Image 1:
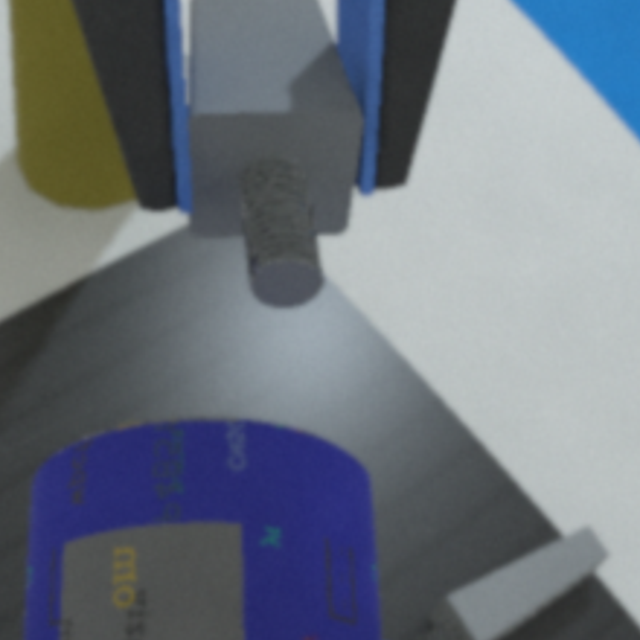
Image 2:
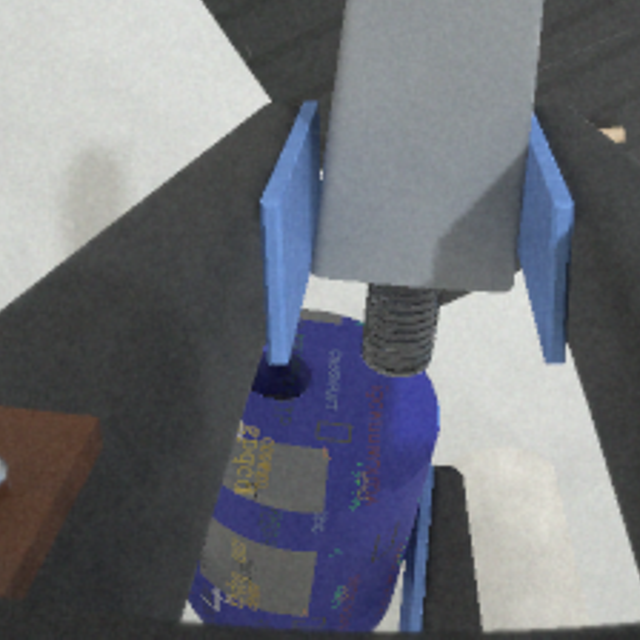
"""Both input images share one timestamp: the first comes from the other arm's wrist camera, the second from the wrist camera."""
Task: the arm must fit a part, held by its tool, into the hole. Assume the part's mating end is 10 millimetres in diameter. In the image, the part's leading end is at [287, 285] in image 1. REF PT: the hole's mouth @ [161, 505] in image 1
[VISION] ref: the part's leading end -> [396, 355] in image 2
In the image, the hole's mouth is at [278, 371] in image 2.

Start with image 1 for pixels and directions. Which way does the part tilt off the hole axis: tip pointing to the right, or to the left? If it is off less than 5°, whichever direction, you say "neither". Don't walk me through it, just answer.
neither
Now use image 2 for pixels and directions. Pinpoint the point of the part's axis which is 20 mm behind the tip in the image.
[411, 237]
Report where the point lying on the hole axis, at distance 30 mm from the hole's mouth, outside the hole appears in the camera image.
[290, 239]
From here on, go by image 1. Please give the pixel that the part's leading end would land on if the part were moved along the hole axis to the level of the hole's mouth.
[296, 456]
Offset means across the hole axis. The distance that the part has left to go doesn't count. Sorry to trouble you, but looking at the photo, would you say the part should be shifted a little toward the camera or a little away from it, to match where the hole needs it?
away
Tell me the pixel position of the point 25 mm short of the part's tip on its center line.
[269, 160]
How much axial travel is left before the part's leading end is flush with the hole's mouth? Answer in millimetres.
24.4 mm
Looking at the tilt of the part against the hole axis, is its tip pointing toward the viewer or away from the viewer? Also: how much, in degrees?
8° toward
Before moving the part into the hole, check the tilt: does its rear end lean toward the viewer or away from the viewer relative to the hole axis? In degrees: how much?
8° away
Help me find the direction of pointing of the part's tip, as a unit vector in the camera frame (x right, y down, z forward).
[0.05, 0.86, -0.51]
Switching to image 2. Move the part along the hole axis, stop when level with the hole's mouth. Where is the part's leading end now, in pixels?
[375, 457]
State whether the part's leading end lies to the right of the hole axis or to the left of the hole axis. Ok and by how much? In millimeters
17.0 mm right
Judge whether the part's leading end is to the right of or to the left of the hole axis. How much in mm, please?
17.0 mm right
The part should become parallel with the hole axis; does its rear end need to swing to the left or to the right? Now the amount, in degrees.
3° right
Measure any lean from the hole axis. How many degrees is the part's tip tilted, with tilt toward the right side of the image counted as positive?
3°
